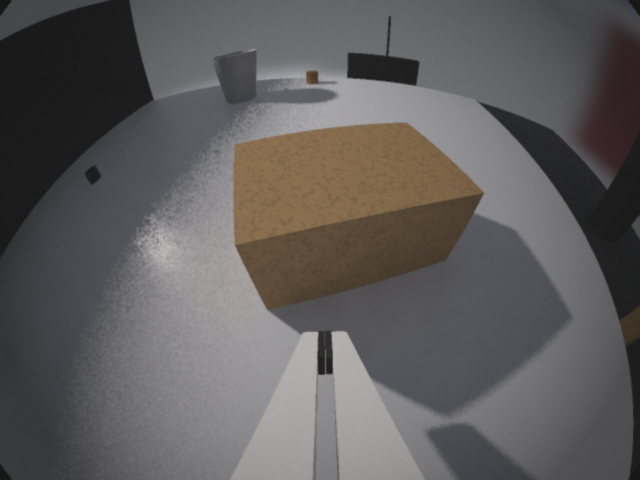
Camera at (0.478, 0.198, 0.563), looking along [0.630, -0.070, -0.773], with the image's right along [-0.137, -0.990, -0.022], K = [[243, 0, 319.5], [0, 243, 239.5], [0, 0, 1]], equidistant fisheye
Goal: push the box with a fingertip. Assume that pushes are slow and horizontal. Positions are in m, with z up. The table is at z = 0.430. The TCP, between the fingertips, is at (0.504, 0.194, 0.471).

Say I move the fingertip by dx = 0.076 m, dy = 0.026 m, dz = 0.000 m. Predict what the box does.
It slides, and turns clockwise by about 30° (seen from above).

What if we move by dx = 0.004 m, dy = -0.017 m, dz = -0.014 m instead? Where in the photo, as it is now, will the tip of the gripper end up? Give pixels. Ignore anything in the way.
(360, 333)

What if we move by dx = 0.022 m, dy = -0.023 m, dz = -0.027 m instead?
(362, 307)

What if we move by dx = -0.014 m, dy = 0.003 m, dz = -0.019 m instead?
(323, 380)

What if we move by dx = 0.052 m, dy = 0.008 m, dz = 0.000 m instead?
(294, 239)
